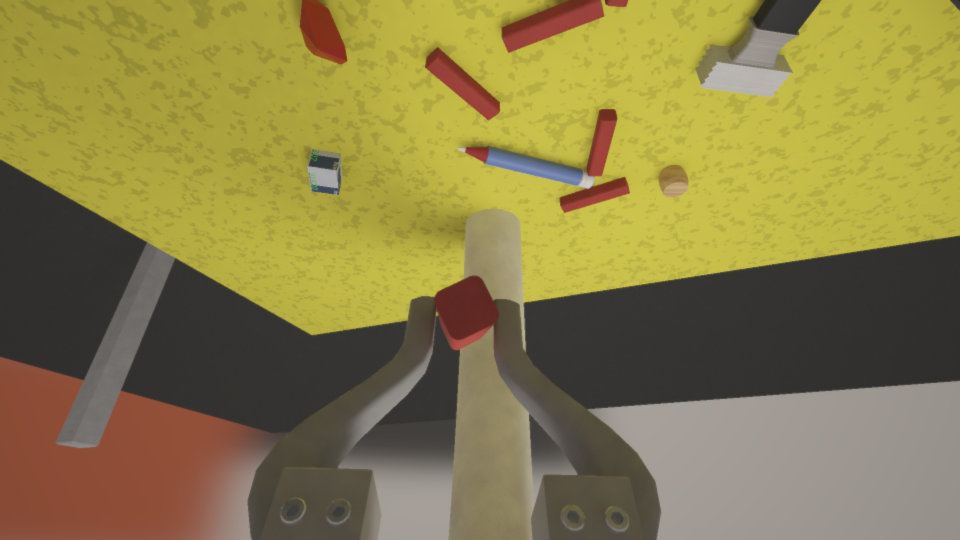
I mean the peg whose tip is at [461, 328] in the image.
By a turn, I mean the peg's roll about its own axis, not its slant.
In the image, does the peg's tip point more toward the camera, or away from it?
Away
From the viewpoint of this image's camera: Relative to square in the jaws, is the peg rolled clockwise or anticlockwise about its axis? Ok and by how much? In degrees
Anticlockwise, 28°
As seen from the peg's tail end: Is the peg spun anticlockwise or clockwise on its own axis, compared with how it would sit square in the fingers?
Anticlockwise
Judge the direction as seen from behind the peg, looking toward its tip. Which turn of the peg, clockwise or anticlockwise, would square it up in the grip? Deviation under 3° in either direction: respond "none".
Clockwise
